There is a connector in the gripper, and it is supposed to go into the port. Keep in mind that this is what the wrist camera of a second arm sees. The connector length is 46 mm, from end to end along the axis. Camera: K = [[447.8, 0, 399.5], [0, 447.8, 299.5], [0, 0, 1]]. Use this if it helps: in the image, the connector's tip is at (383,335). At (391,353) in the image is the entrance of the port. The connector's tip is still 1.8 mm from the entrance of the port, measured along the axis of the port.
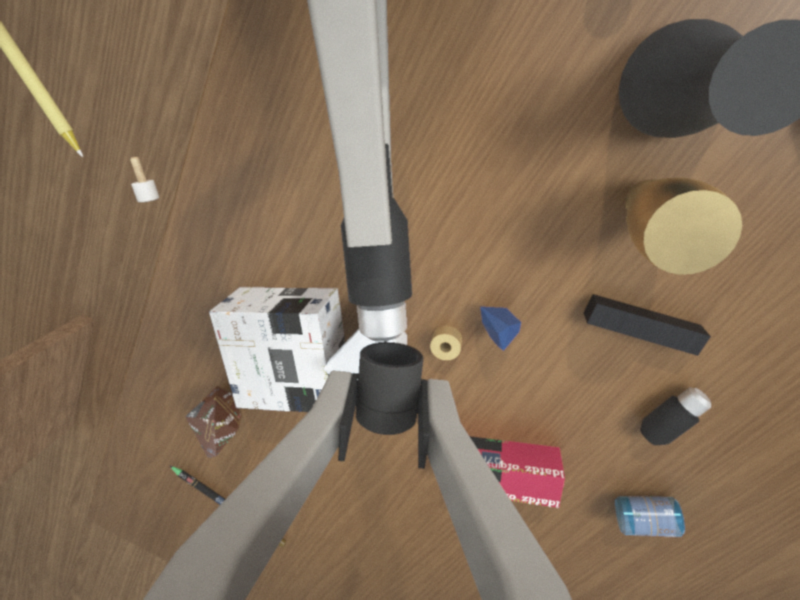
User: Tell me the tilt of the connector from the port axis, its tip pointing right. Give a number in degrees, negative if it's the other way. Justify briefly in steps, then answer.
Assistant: Tip at (383,335)
30 mm back along its center line: (376,249)
If it were straight, that would be at (391,249)
The difference has a component of 14.8 px left
At about 3.09 px/mm, that's 14.8 / 3.09 = 4.8 mm
Its rear end leans asin(4.8 / 30) = 9° that way, so its tip points right
Final answer: 9
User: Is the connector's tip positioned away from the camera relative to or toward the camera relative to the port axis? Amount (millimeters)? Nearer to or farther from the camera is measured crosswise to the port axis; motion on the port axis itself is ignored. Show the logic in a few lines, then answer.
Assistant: Tip at (383,335), port at (391,353)
Gap along the axis ≈ 1.8 mm
Pushed straight in, it lands at (383,339)
Its miss has a component of 13.2 px away from the camera
Scale that way ≈ 1.19 px/mm
Offset = 13.2 / 1.19 = 11.1 mm
Final answer: away, 11.1 mm
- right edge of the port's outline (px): (417,356)
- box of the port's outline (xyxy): [365, 343, 417, 365]
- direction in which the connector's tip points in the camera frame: [0.07, 0.95, 0.30]
